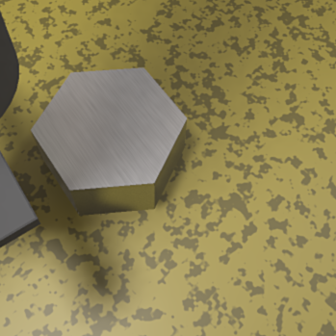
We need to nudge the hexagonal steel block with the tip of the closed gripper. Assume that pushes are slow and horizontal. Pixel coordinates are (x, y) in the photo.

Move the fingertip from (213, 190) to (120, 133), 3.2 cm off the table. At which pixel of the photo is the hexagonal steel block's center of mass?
(112, 140)

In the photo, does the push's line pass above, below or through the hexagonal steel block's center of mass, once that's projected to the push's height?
Through it

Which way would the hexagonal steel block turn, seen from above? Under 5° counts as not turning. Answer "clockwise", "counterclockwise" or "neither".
neither
